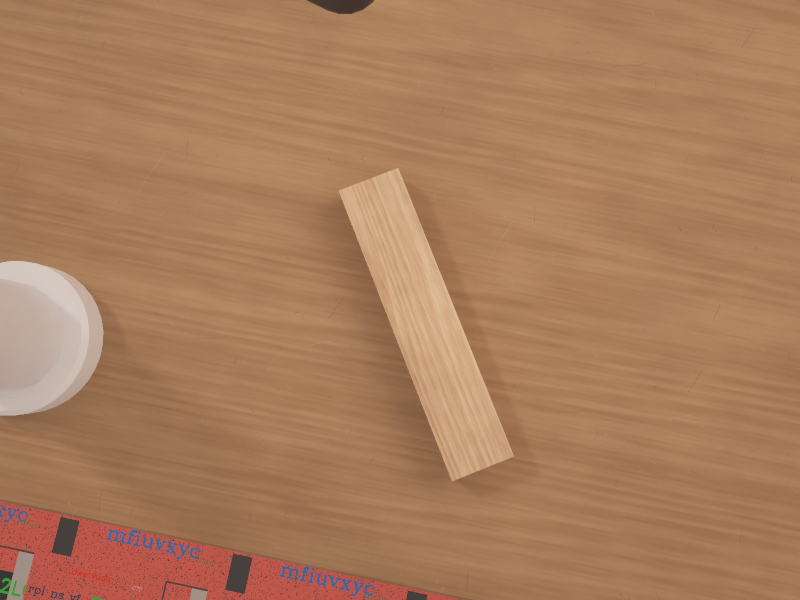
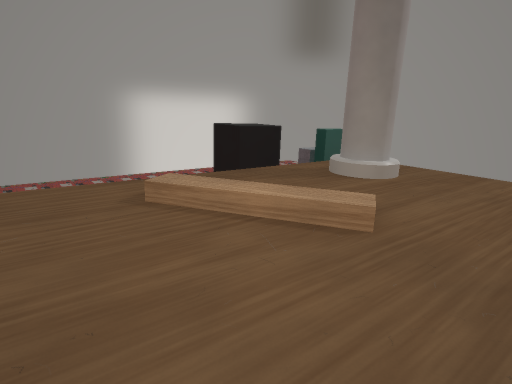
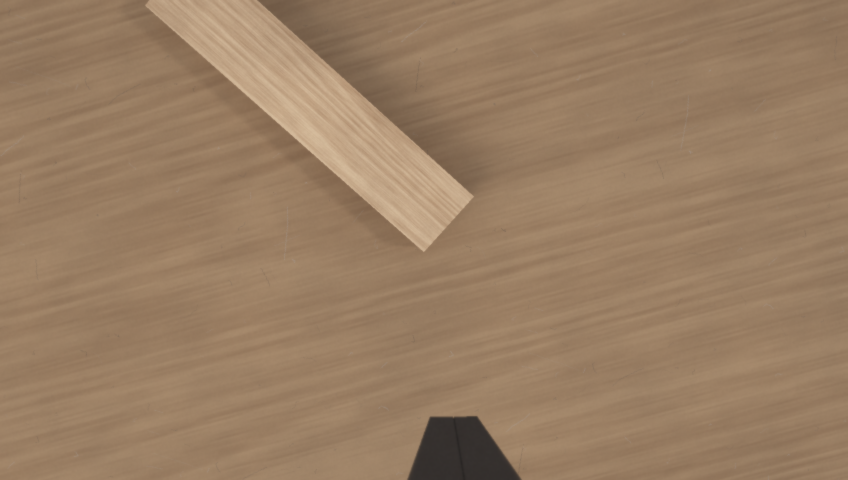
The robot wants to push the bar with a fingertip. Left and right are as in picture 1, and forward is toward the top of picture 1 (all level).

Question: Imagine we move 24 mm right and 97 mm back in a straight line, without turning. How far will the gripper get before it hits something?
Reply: All the way
